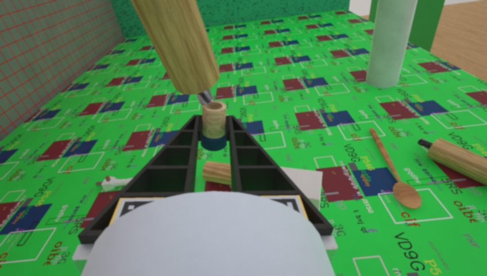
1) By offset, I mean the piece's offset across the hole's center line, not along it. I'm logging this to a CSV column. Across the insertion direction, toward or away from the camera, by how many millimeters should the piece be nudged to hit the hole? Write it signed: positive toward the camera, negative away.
4.1
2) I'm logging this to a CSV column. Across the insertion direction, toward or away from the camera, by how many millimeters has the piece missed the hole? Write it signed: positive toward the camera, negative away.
-4.1
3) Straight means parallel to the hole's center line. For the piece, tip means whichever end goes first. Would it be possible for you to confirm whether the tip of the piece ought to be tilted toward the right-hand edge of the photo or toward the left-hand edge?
It ought to be tilted toward the left-hand edge.
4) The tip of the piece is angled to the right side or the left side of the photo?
It is angled to the right side.
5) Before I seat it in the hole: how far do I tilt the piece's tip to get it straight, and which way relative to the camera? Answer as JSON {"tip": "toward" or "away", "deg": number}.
{"tip": "toward", "deg": 19}
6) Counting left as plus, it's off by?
5.4 mm
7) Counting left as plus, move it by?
-5.4 mm
